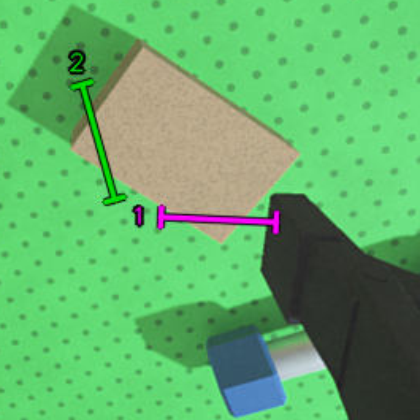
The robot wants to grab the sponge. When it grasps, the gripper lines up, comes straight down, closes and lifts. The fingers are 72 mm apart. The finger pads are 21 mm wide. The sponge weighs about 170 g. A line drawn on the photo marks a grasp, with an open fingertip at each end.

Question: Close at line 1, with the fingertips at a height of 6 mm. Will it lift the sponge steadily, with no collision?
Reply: No.
